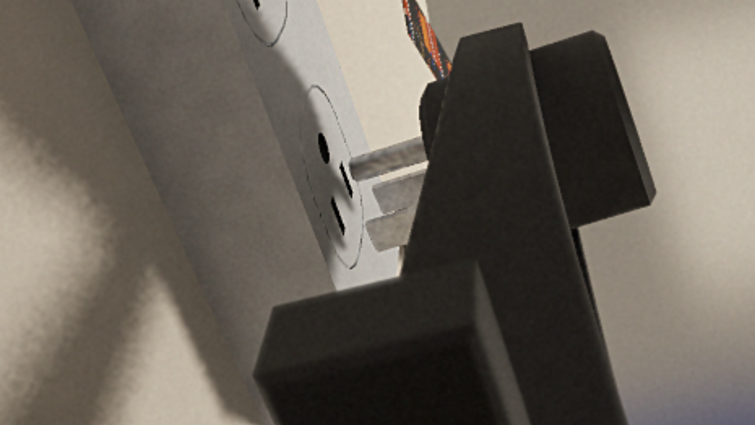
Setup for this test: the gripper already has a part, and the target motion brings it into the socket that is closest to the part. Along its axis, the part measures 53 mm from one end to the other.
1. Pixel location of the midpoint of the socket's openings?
(333, 174)
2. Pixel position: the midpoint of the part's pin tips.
(363, 196)
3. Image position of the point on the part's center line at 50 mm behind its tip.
(615, 118)
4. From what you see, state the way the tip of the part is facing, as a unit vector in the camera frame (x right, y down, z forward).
[-0.94, 0.31, 0.11]
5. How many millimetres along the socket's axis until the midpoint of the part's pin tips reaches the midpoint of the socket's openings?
4.1 mm
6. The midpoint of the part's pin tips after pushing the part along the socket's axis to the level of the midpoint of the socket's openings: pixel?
(343, 201)
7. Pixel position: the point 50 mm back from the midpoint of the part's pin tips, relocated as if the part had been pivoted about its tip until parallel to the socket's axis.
(619, 132)
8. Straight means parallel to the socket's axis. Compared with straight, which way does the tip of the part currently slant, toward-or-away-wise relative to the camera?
Away from the camera
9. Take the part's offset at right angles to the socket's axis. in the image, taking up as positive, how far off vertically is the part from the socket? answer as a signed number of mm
-5.3 mm
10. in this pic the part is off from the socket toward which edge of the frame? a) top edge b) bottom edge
b
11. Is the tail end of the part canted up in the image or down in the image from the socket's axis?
Up
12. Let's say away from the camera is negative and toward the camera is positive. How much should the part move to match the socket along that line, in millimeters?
+2.5 mm
